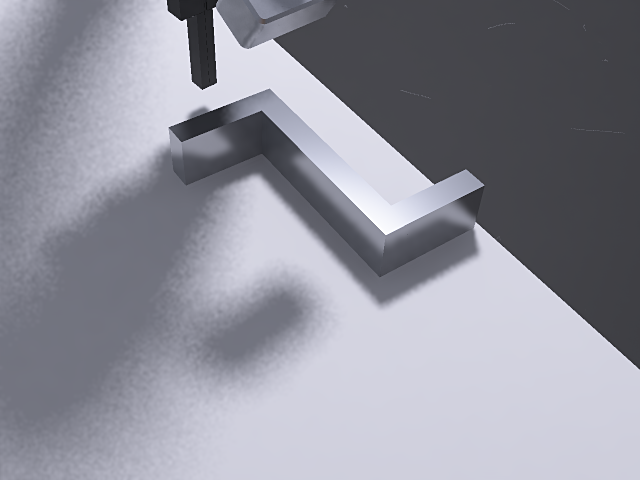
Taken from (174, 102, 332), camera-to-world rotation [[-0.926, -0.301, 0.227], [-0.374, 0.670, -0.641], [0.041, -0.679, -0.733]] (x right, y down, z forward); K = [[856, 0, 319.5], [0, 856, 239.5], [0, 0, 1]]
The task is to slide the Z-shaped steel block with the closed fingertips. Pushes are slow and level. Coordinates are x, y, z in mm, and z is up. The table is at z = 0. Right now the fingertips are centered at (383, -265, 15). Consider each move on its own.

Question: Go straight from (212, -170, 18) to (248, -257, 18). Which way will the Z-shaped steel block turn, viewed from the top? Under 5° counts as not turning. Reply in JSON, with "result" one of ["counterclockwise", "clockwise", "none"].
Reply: {"result": "counterclockwise"}

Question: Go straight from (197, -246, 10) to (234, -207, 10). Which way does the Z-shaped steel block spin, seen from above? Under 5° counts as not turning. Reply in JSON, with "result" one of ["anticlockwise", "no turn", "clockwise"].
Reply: {"result": "clockwise"}

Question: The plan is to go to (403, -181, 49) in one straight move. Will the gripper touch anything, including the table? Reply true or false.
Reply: false

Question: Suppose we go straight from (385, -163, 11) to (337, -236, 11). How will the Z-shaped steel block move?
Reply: It slides, and turns clockwise by about 15° (seen from above).

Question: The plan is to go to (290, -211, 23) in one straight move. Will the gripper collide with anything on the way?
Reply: Yes

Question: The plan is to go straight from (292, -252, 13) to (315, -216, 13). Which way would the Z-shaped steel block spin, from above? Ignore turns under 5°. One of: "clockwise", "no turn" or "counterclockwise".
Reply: counterclockwise

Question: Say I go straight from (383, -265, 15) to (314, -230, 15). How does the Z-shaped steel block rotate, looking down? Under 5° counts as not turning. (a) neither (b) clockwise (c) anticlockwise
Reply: a

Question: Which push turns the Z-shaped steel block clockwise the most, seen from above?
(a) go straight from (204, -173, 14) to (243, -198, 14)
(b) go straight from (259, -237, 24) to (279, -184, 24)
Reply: (b)

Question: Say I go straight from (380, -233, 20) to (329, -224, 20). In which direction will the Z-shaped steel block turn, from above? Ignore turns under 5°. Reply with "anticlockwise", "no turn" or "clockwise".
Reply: no turn

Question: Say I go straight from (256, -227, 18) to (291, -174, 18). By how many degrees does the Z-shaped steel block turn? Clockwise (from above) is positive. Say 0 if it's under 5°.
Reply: 33
